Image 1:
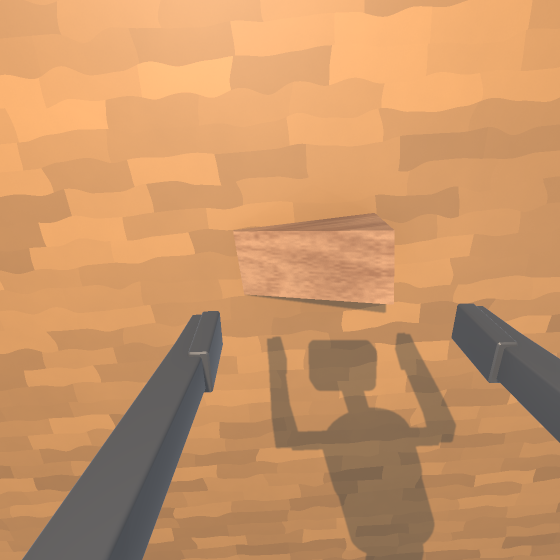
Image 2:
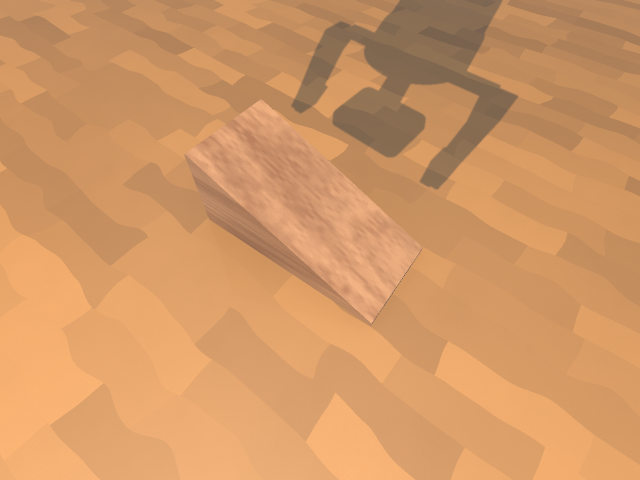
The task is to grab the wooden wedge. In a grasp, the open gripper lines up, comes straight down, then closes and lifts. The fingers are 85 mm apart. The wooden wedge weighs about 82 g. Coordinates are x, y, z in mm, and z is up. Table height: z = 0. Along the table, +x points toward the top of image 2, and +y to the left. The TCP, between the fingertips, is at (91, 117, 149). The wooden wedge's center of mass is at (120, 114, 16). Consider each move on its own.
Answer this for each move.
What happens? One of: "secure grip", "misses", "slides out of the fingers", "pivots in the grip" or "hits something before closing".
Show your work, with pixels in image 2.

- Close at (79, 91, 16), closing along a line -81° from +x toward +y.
Open fingertips: (240, 283) and (424, 258)
Their height above the table: 16 mm
Way in: clear.
The fingers overlap it by 3 mm from their tips.
They meet a corner or a slope.
That's too steep for friction to hold.
Answer: slides out of the fingers

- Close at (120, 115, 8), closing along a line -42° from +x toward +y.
Open fingertips: (225, 262) and (339, 171)
Their height above the table: 8 mm
Way in: clear.
The fingers overlap it by 28 mm from their tips.
Width at the pads: 52 mm
Once gripped, the pads press on it about 5° from head-on.
Weight: about 82 g
Center of mass: (288, 202), 1 mm horizontally from the middle of where it's gripped
The pads can hold that.
Answer: secure grip

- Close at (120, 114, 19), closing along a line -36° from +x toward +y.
Open fingertips: (231, 255) and (336, 152)
Their height above the table: 19 mm
Way in: clear.
The fingers overlap it by 15 mm from their tips.
Width at the pads: 51 mm
Once gripped, the pads press on it head-on.
Weight: about 82 g
Center of mass: (288, 202), 0 mm horizontally from the middle of where it's gripped
The pads can hold that.
Answer: secure grip

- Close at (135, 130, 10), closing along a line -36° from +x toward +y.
Open fingertips: (206, 240) and (307, 147)
Their height above the table: 10 mm
Way in: clear.
The fingers overlap it by 34 mm from their tips.
Width at the pads: 51 mm
Once gripped, the pads press on it head-on.
Weight: about 82 g
Center of mass: (288, 202), 21 mm horizontally from the middle of where it's gripped
The pads can hold that.
Answer: secure grip
